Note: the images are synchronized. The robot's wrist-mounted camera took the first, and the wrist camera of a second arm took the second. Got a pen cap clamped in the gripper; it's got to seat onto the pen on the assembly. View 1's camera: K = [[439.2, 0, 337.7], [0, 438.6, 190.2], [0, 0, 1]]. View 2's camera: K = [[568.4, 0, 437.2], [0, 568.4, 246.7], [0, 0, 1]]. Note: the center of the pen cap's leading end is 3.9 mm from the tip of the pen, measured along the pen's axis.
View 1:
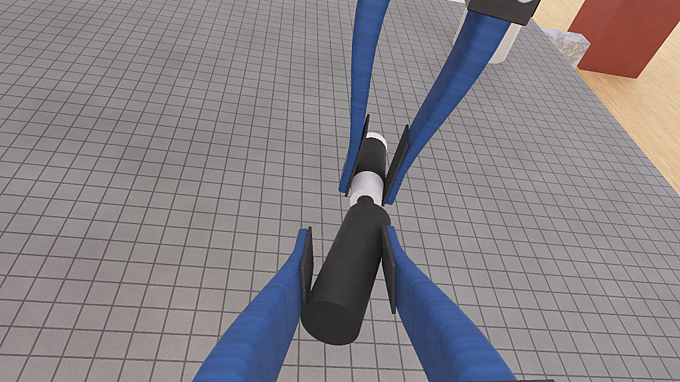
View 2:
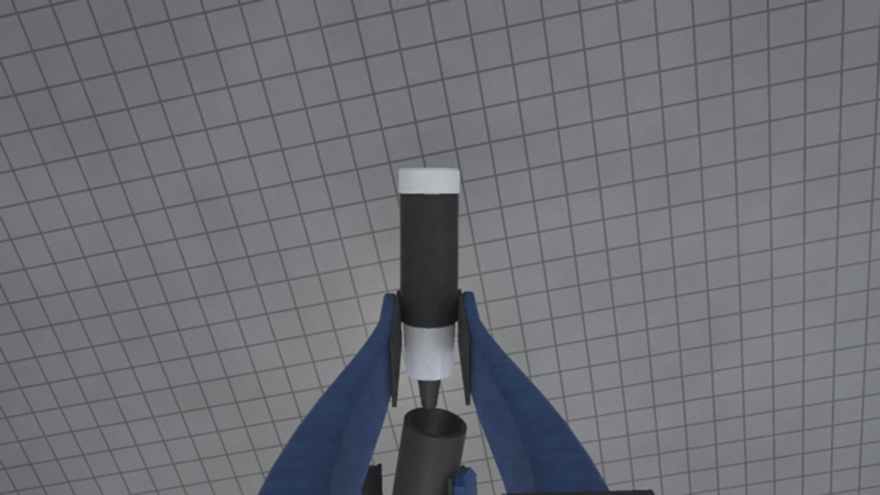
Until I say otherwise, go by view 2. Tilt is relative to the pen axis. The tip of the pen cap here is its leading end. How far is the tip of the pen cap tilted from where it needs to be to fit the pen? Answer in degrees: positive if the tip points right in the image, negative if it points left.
+9°
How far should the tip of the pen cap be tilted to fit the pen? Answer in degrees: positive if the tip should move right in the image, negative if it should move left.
-9°
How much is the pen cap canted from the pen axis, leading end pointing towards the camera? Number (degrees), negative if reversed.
3
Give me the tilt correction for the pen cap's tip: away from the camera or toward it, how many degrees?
Away from the camera, 3°
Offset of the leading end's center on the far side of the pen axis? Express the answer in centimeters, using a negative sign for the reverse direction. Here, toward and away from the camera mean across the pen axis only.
-0.1
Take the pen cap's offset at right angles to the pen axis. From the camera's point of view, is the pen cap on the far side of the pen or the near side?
The near side
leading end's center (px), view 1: (368, 220)
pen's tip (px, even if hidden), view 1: (364, 215)
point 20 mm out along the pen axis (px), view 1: (360, 249)
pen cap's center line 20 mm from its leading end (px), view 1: (355, 255)
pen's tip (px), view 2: (429, 405)
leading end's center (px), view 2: (435, 421)
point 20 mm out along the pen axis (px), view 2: (429, 479)
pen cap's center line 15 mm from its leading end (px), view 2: (426, 474)
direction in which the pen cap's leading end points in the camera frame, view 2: [0.15, -0.98, -0.16]
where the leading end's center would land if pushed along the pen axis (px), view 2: (435, 406)
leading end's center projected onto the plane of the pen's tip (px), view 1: (368, 214)
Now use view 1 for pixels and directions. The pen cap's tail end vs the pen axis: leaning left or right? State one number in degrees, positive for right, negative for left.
-9
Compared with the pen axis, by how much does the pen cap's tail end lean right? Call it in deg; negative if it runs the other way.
-9
